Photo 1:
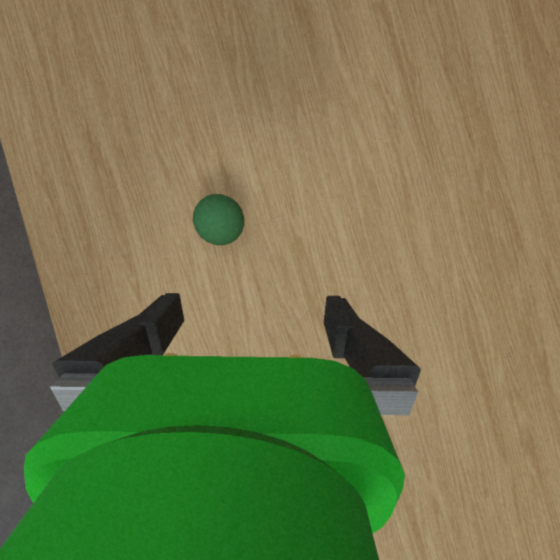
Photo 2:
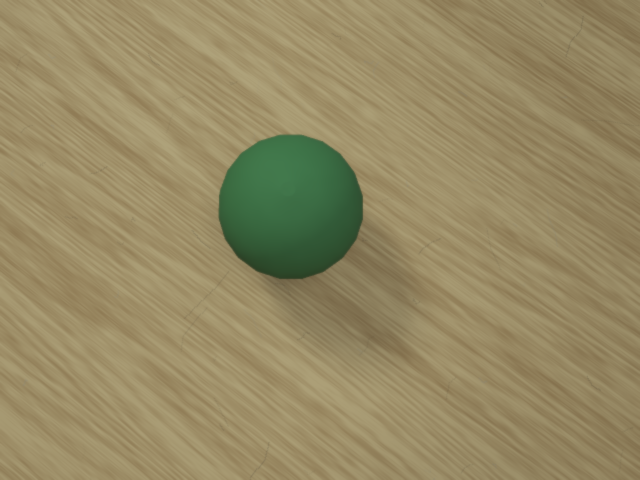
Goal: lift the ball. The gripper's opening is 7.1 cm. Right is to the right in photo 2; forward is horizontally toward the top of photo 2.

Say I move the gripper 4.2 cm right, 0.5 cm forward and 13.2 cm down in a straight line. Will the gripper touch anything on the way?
No
